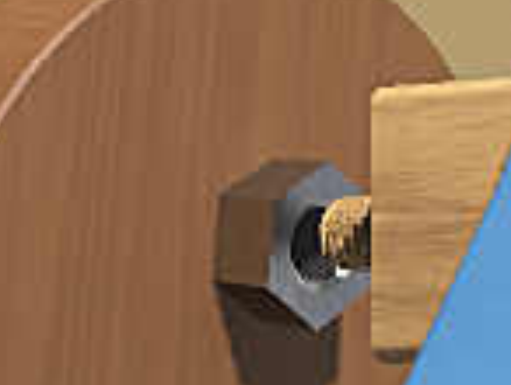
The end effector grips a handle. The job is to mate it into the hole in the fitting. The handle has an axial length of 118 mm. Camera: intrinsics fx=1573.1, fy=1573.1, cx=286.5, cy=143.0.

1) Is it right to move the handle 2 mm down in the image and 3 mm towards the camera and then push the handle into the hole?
Not yet. That move goes the wrong way. Swing the handle's tail end 6° down in the image and 5° away from the camera, pivoting on its tip. Shift the handle 2 mm down in the image and 3 mm away from the camera. Then guide it straight in.
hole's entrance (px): (323, 246)
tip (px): (345, 234)
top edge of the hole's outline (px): (327, 207)
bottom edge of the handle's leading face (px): (344, 270)
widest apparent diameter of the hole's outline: 78 px
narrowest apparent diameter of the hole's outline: 53 px
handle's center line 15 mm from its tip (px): (426, 230)
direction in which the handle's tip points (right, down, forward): [-0.66, 0.08, 0.75]
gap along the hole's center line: 6 mm
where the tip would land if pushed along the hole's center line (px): (311, 230)
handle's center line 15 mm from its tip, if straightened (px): (432, 243)
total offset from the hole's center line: 3 mm
